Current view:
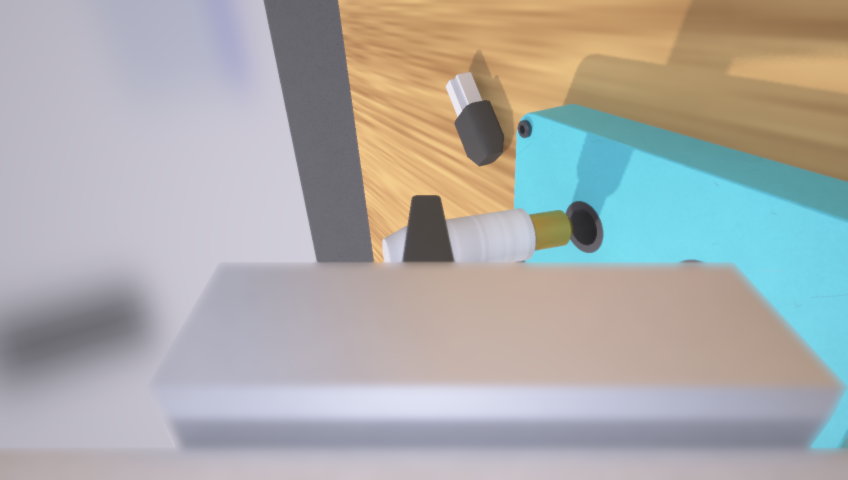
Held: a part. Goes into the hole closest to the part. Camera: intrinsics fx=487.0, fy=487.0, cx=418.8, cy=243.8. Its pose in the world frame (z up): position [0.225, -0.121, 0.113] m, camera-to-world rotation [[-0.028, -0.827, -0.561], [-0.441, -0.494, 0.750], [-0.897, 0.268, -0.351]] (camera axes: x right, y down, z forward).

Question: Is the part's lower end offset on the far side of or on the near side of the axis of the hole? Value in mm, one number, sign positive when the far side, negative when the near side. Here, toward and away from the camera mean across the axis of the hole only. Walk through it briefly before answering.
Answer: Tip at (565, 227), hole at (583, 227)
Gap along the axis ≈ 4.6 mm
Pushed straight in, it lands at (577, 223)
Its miss has a component of 4.0 px to the far side
Scale that way ≈ 2.2 px/mm
Offset = 4.0 / 2.2 = 1.8 mm
Answer: +1.8

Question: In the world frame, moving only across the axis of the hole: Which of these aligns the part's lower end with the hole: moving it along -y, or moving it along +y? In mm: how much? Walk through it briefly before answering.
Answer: Move toward the bottom of the picture ≈ 1.7 mm, along [-0.76, -0.65, 0.00]
Move to the far side ≈ -1.8 mm, along [-0.65, 0.76, 0.00]
y: 1.7 × -0.65 + -1.8 × 0.76 = -2.5 mm
Answer: -y, 2.5 mm

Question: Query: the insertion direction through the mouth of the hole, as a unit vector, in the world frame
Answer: [0.00, 0.00, -1.00]

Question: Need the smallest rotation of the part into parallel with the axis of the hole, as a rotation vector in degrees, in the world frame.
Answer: [10, -2, 0]

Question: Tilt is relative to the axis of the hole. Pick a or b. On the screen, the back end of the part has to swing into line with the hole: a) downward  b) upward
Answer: a

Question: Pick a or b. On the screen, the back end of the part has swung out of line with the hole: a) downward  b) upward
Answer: b

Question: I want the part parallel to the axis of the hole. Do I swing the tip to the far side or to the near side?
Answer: Far side

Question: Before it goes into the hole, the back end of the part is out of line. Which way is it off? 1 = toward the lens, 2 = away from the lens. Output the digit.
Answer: 2
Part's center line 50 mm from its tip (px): (402, 254)
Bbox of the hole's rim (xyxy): [570, 208, 597, 245]
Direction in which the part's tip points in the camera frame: [0.96, -0.16, 0.23]
